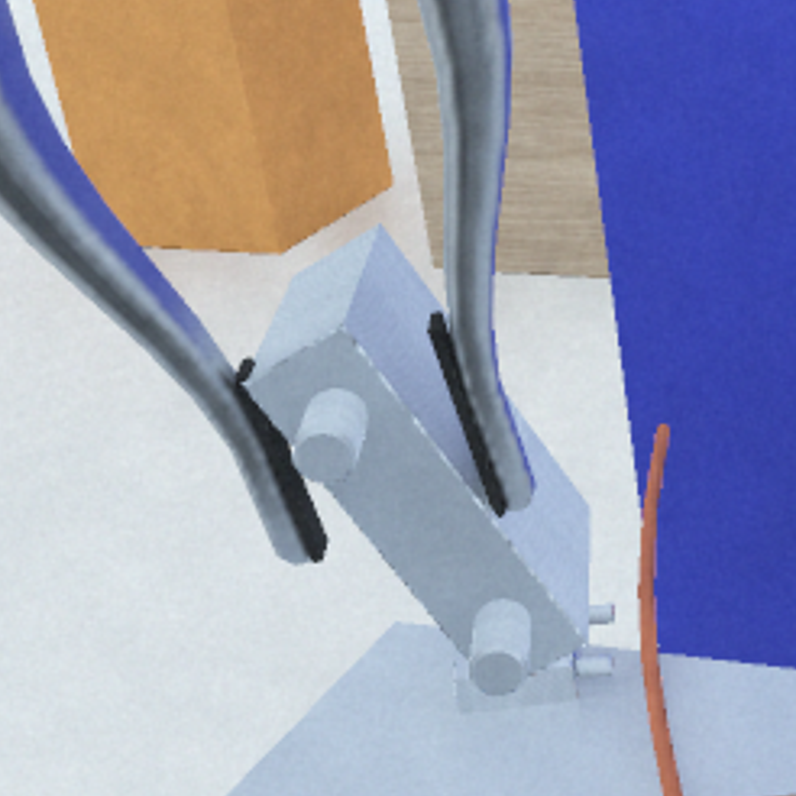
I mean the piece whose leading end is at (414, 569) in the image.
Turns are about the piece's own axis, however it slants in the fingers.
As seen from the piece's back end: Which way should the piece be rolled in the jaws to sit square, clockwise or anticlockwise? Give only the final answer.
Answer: anticlockwise

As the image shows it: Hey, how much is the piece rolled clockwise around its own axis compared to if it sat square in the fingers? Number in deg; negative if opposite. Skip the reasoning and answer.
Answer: -17

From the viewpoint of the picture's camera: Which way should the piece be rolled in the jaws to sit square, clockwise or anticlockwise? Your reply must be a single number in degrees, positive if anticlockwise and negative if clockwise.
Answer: -17

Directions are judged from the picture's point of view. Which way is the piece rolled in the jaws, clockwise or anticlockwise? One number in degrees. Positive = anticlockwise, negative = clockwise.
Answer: 17
